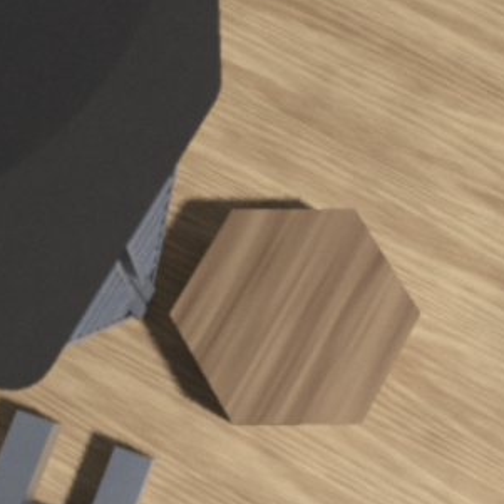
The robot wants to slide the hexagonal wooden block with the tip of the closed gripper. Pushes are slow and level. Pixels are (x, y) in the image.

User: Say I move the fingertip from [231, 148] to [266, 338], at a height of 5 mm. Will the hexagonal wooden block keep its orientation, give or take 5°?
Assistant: No
